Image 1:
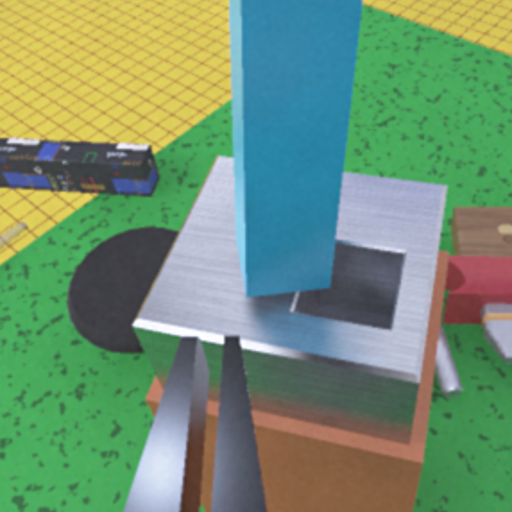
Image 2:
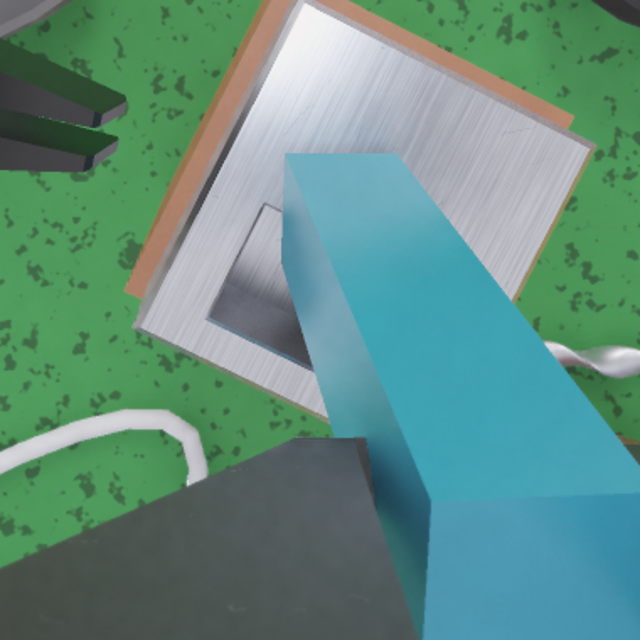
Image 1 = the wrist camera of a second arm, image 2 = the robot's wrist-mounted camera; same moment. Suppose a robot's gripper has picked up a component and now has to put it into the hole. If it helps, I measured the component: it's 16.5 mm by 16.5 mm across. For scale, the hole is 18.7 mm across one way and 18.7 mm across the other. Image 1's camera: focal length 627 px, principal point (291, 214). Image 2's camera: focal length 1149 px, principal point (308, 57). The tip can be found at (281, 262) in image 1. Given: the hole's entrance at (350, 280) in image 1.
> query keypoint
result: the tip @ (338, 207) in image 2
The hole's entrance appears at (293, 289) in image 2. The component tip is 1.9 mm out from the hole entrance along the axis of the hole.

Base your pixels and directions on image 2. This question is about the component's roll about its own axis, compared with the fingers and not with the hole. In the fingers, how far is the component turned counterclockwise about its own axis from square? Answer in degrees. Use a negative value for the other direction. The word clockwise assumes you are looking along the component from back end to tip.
-1
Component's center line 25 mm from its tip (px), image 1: (284, 162)
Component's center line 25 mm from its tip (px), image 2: (370, 269)

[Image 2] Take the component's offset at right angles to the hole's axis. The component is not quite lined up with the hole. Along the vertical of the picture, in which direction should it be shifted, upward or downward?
Downward

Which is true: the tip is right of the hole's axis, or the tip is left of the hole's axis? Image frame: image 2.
Right
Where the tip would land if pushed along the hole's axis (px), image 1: (282, 268)

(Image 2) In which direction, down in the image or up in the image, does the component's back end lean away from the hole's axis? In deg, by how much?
7° down
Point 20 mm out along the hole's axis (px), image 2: (298, 329)

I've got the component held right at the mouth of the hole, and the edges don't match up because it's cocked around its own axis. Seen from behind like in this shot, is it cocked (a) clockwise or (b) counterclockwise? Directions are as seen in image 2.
b
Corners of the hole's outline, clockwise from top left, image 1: (315, 237), (404, 251), (389, 328), (293, 310)

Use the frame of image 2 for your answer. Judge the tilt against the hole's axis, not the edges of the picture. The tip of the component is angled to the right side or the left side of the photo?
It is angled to the left side.
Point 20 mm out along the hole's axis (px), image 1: (349, 212)
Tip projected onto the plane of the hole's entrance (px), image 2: (337, 205)
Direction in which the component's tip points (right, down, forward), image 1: [-0.04, 0.75, 0.66]
